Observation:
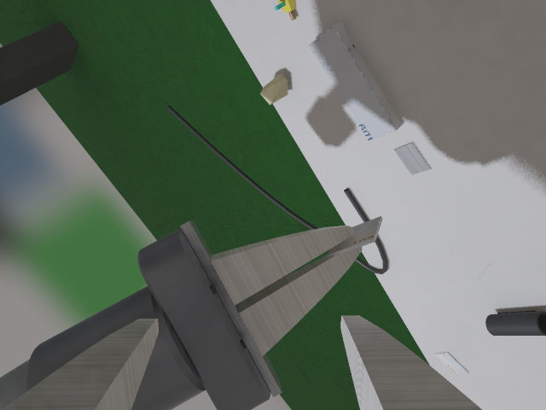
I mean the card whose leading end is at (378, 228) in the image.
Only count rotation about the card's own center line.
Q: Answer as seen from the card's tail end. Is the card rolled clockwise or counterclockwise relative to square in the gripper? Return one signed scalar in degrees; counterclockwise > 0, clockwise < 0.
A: -12
